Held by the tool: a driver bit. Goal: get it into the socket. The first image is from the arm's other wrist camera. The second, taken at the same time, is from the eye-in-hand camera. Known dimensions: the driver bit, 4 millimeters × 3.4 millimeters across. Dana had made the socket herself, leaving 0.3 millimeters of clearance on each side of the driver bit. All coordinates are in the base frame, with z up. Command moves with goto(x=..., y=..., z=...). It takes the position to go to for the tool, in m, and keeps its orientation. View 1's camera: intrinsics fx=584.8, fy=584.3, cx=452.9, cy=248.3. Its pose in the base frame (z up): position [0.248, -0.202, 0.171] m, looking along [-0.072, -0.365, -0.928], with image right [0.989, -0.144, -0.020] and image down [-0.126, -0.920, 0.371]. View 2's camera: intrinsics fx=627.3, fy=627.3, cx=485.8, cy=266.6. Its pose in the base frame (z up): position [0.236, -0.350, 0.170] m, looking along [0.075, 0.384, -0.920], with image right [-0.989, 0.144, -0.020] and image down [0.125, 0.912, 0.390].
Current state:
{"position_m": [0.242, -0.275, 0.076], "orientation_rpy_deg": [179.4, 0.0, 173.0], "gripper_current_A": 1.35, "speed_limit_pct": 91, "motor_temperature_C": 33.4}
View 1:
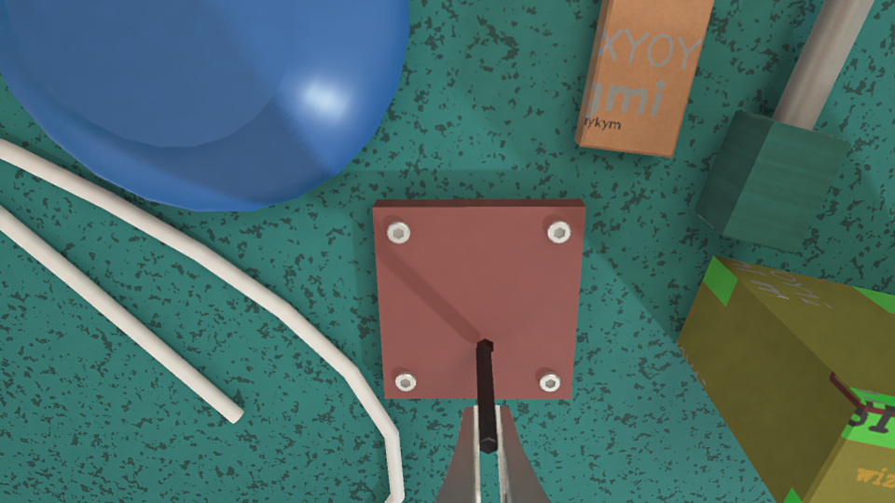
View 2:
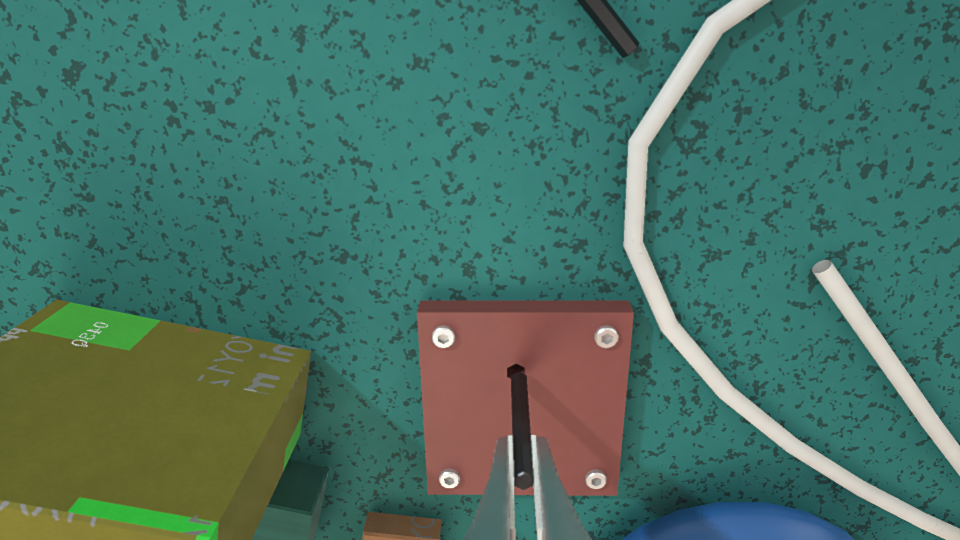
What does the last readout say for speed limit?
91%
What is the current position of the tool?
[0.242, -0.275, 0.076]
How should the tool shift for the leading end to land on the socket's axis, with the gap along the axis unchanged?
goto(x=0.242, y=-0.275, z=0.076)
